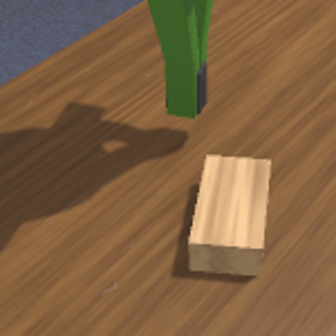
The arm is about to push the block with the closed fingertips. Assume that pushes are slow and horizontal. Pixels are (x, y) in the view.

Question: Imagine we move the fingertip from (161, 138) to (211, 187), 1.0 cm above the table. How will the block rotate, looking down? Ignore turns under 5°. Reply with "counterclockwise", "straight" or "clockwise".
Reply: clockwise
